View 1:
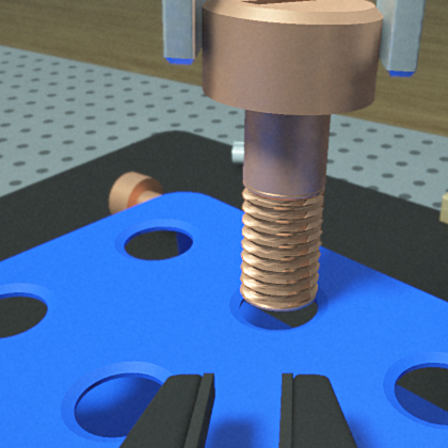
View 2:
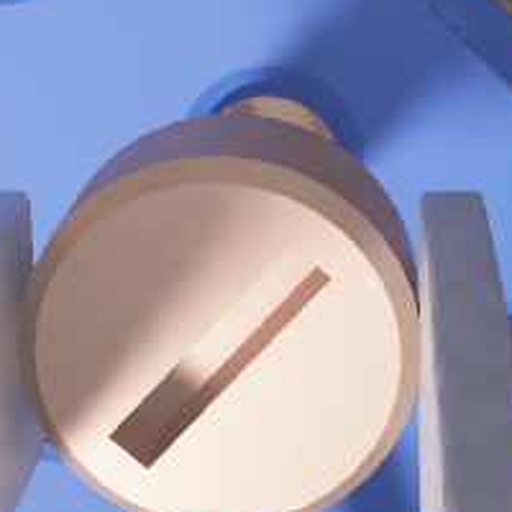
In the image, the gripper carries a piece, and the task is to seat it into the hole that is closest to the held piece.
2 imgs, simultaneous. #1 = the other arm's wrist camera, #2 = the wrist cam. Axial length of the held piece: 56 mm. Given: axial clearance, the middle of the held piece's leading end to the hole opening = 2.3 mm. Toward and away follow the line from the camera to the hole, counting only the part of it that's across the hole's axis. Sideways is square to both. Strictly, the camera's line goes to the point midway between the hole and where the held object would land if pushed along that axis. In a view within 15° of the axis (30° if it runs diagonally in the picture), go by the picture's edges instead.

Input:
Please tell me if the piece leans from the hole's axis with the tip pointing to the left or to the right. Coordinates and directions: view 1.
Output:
left
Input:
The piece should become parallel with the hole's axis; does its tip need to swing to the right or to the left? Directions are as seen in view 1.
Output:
right
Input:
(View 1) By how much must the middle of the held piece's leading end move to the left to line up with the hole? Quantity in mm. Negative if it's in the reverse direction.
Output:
0.0
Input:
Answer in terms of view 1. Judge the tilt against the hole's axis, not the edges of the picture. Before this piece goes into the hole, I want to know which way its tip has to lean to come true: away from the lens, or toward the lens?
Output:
Away from the lens
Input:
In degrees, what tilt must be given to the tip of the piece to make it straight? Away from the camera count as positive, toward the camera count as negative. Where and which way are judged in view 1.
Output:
+5°
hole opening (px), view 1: [278, 302]
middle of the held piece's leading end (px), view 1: [278, 293]
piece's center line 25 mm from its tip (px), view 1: [284, 177]
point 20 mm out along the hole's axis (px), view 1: [277, 216]
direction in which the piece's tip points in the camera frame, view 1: [-0.06, 0.88, 0.47]
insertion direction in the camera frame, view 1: [0.00, 0.83, 0.55]
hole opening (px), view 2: [272, 155]
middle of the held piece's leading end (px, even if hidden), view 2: [269, 164]
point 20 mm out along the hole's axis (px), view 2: [246, 224]
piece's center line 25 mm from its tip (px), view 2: [251, 233]
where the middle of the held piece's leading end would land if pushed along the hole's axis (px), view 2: [272, 157]
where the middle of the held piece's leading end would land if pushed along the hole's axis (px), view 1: [278, 303]
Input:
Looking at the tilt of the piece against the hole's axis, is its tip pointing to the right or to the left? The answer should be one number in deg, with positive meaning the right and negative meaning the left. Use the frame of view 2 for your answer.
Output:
-1
